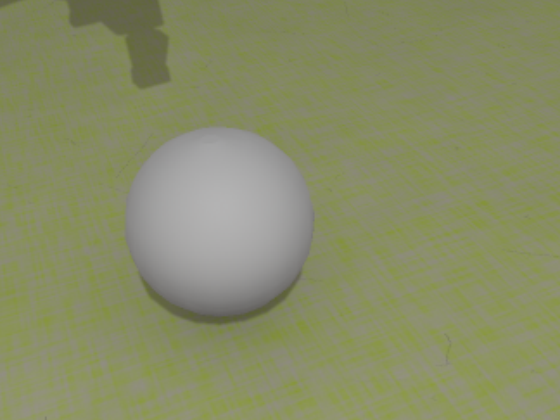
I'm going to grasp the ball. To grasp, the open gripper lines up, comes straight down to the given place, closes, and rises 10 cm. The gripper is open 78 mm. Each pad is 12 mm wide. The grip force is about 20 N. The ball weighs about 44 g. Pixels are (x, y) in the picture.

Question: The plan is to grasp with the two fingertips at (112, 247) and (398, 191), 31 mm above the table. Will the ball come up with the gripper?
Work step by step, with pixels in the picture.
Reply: Way in: clear.
The fingers overlap it by 20 mm from their tips.
Width at the pads: 48 mm
Once gripped, the pads press on it about 15° from head-on.
Weight: about 44 g
Center of mass: (220, 221), 10 mm horizontally from the middle of where it's gripped
The pads can hold that.
Answer: Yes
